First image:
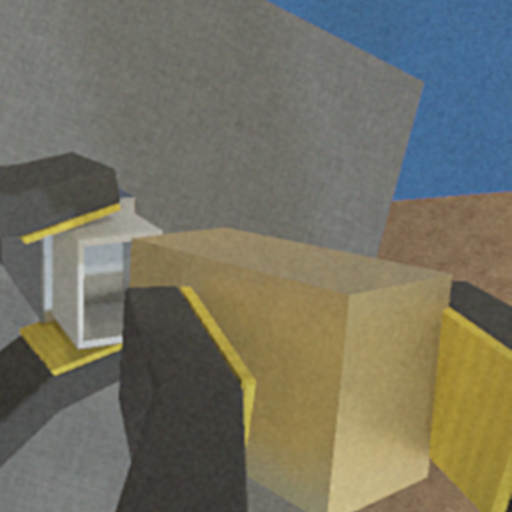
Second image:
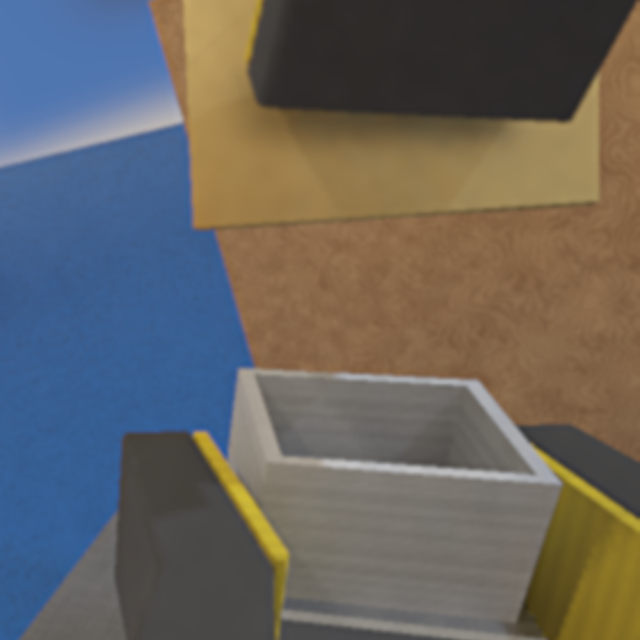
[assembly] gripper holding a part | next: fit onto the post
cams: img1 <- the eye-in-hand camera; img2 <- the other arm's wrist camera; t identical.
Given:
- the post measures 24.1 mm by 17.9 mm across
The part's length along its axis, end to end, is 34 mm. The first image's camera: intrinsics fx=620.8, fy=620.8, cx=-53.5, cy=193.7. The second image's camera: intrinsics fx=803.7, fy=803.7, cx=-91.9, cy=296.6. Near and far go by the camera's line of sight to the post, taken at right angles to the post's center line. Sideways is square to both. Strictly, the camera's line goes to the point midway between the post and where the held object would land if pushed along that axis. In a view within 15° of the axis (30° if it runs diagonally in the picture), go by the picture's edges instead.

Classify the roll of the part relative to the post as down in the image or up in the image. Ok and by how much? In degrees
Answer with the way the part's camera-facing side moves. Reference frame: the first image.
Up, 6 degrees
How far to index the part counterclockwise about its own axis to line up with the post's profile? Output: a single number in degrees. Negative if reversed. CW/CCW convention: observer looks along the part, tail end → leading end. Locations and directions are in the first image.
6
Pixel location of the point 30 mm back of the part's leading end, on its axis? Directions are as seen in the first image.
(354, 380)
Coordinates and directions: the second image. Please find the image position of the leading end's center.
(355, 215)
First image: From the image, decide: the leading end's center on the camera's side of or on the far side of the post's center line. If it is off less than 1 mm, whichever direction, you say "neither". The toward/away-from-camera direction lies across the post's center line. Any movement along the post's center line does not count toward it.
Camera's side
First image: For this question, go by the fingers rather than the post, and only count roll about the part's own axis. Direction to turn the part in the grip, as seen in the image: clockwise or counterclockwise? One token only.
counterclockwise
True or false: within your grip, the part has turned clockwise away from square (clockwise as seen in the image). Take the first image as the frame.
True
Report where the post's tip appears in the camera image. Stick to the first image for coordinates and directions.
(119, 290)
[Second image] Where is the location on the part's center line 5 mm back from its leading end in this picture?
(354, 159)
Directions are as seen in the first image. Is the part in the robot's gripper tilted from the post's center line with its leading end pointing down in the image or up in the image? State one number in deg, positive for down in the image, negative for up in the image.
16
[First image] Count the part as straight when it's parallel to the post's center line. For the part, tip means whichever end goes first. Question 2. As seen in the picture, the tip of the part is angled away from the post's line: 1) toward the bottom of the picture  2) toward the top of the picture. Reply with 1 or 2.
1
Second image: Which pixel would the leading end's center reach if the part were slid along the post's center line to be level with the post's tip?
(320, 415)
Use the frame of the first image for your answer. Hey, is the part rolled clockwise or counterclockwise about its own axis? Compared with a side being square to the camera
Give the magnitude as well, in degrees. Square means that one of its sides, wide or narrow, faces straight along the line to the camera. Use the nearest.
Counterclockwise, 23 degrees
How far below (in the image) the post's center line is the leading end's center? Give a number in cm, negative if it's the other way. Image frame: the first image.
-0.38
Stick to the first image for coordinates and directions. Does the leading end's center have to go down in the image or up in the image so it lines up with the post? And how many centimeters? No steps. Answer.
Down, 0.38 cm
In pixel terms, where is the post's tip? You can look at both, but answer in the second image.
(379, 418)
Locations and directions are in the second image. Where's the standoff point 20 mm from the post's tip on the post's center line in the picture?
(419, 231)
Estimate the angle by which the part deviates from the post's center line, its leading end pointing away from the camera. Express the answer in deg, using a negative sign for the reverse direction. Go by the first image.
-9
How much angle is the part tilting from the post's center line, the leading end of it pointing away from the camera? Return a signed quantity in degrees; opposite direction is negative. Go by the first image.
-9
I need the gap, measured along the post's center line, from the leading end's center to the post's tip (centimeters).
2.15 cm
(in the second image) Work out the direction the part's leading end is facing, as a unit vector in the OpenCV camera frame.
[0.08, 0.99, 0.10]
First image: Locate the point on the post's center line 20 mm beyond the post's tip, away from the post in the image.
(168, 336)
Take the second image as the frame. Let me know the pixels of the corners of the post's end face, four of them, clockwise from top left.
(238, 368), (477, 381), (562, 484), (267, 461)
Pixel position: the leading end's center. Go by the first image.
(174, 311)
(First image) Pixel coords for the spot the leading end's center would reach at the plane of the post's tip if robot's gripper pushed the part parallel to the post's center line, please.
(119, 265)
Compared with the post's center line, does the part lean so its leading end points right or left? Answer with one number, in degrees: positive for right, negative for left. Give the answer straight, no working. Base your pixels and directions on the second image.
11
